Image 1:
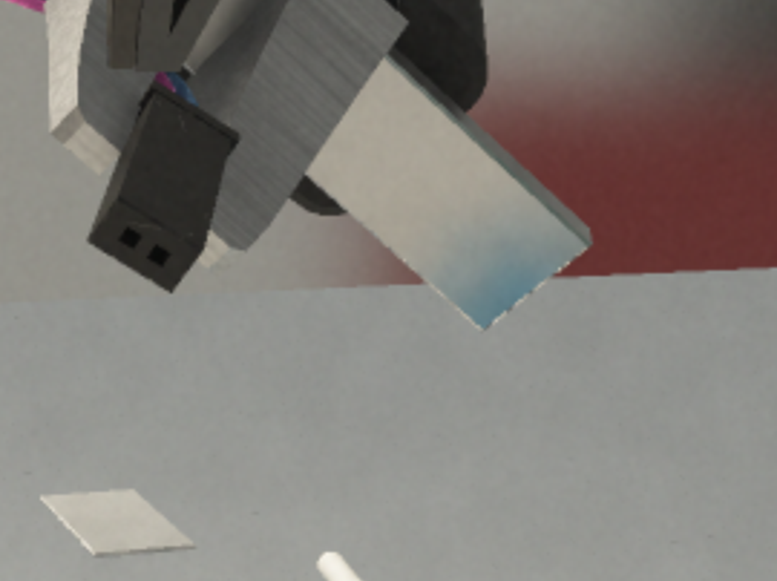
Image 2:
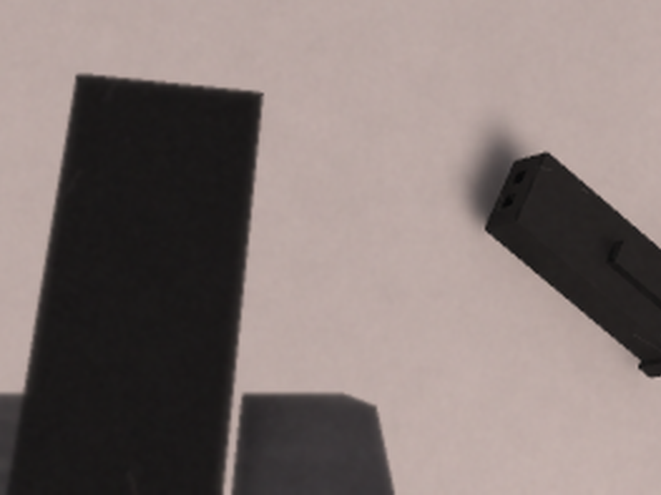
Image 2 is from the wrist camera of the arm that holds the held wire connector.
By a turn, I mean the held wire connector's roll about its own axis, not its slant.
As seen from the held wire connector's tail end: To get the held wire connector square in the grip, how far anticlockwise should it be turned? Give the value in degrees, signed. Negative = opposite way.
10
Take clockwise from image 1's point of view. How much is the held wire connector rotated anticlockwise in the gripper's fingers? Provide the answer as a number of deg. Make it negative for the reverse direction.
10
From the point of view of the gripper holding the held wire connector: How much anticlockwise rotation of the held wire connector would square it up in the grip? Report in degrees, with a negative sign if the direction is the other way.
10
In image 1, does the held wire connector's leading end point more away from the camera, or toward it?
toward
